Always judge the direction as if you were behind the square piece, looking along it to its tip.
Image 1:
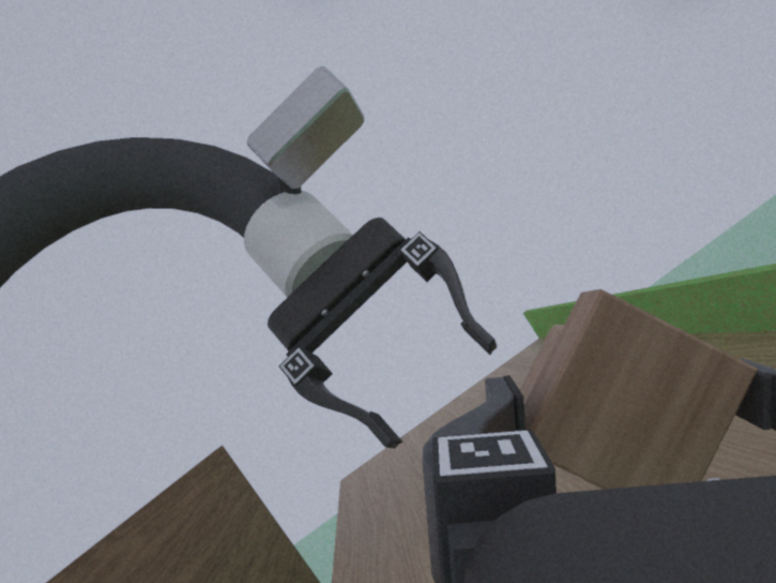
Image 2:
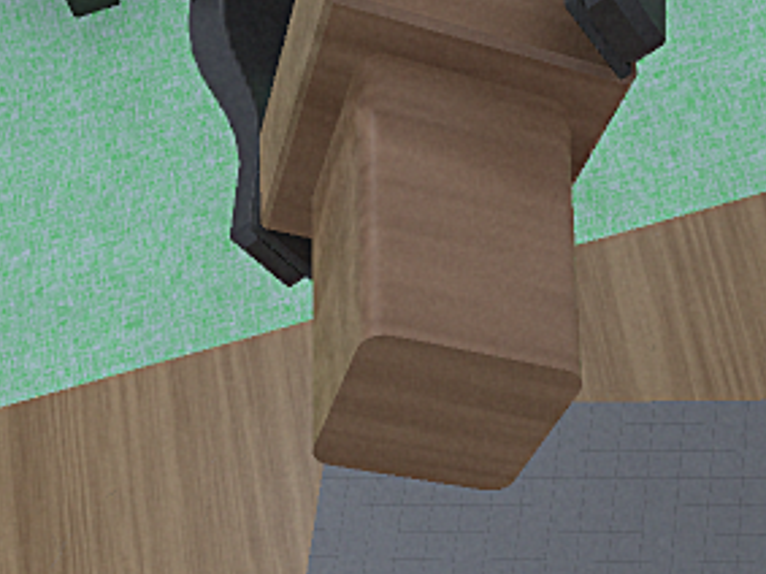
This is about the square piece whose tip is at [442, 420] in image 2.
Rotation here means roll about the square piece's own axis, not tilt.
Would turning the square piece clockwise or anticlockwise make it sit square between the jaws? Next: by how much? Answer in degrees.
Anticlockwise, 31.0°
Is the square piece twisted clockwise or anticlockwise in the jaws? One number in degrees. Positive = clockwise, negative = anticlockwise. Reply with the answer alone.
31.0
